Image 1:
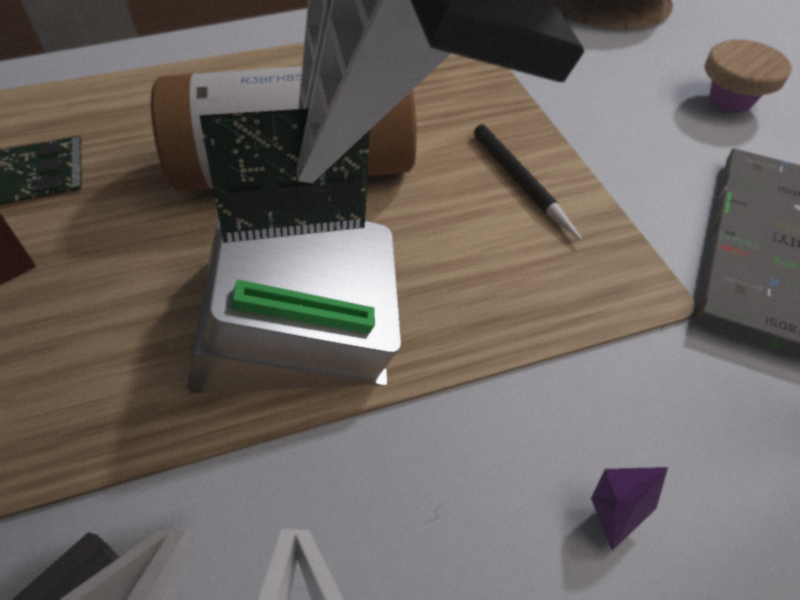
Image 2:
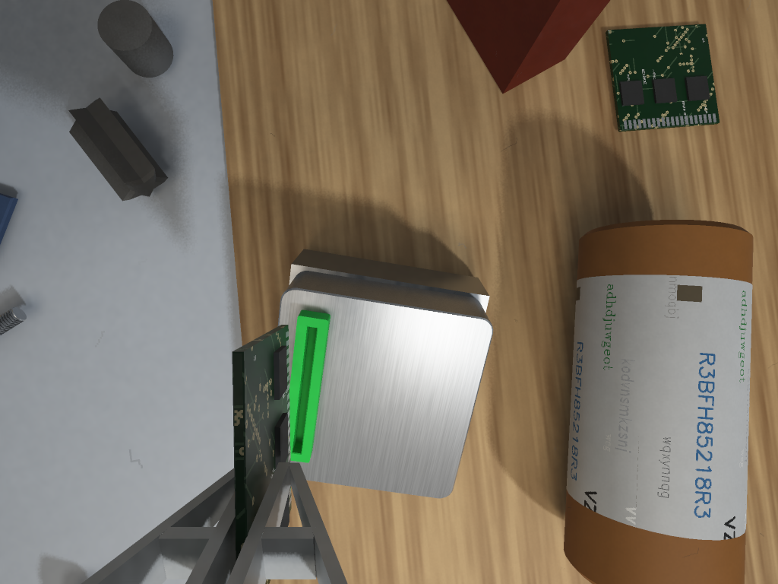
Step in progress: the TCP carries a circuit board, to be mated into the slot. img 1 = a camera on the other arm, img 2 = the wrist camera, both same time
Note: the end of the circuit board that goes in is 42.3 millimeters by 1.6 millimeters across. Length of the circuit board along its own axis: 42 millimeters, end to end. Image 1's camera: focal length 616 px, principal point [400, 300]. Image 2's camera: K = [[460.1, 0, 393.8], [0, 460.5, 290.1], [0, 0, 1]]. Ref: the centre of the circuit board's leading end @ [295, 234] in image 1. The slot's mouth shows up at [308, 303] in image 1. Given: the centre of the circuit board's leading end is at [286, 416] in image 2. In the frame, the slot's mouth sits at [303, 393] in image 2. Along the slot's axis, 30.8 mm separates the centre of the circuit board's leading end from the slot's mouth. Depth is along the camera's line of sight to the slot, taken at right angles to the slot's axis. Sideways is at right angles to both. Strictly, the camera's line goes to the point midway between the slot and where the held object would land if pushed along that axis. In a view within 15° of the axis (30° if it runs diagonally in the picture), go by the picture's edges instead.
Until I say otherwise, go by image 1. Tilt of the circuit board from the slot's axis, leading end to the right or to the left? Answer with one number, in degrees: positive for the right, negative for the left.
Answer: 17

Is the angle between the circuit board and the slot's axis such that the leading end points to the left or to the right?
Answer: right

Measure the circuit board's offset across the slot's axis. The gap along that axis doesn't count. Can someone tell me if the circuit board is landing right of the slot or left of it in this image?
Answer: It's landing left of it.

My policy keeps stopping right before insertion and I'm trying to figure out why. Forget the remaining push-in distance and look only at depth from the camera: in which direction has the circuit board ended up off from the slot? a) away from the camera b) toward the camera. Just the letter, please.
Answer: b

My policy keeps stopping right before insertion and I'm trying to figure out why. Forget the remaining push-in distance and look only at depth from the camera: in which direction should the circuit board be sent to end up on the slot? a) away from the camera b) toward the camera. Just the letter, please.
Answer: a

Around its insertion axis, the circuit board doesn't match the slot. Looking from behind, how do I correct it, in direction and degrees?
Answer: Clockwise by 10°

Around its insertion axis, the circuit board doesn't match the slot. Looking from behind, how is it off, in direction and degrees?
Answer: Counter-clockwise by 10°
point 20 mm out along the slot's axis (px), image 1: [325, 266]
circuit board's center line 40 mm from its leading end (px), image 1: [287, 118]
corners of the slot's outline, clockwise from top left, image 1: [244, 287], [367, 311], [367, 318], [243, 294]
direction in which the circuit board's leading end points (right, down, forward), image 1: [-0.08, 0.65, 0.76]
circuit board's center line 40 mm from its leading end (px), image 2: [244, 496]
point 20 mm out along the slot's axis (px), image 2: [289, 433]
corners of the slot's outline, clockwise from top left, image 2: [307, 326], [316, 328], [301, 454], [291, 452]
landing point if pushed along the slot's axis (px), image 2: [309, 356]
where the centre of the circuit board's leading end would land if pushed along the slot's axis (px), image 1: [272, 295]

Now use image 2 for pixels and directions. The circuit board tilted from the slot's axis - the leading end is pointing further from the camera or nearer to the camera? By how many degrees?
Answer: further, 18 degrees

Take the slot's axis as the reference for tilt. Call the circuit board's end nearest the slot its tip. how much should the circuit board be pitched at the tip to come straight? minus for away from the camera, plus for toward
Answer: +18°

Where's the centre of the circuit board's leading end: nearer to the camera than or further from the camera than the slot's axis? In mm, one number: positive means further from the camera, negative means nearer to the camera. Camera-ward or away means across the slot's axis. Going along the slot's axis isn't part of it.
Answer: -12.3

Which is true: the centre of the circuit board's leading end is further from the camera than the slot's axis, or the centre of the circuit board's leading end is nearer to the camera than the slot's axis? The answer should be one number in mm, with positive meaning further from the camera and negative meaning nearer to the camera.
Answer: -12.3
